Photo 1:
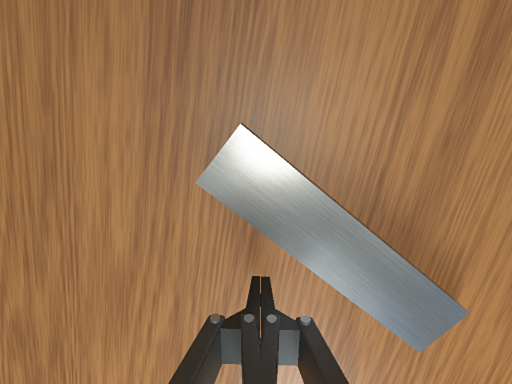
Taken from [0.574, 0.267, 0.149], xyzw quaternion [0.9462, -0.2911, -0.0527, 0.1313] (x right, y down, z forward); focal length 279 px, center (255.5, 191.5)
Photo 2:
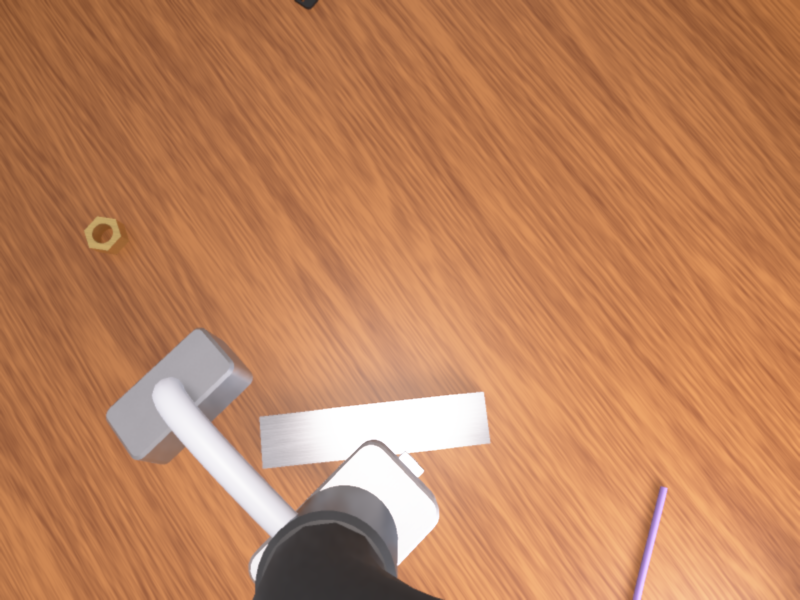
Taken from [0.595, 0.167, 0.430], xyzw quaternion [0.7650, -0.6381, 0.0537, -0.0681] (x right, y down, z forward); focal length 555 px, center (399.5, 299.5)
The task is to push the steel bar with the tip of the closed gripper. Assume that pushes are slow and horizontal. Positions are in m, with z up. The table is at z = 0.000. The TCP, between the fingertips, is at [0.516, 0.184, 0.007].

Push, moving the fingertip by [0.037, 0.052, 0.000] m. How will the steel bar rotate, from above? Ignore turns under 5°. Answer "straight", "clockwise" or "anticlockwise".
clockwise

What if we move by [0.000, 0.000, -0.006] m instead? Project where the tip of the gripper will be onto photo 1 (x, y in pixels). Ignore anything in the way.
[260, 285]

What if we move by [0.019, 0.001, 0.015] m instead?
[289, 289]

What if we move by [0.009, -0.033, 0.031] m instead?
[311, 367]

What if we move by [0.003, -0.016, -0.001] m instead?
[279, 306]

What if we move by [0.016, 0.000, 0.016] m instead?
[285, 295]

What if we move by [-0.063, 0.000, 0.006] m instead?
[174, 345]
